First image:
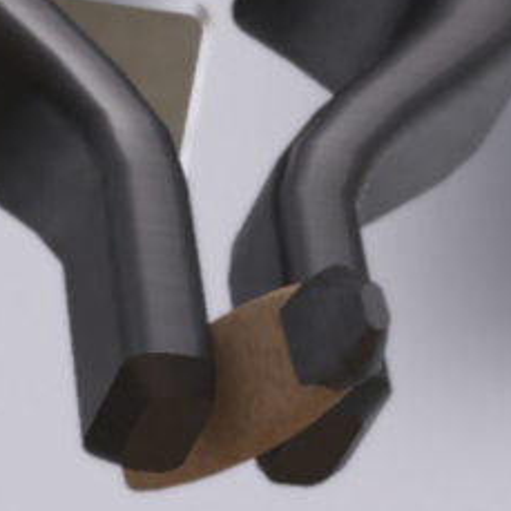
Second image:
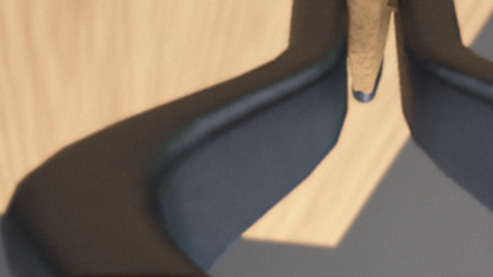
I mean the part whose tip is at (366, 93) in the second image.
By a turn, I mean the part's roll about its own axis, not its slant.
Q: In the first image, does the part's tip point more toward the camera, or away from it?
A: toward
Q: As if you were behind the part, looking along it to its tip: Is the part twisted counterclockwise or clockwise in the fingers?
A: clockwise
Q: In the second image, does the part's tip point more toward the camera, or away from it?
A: away
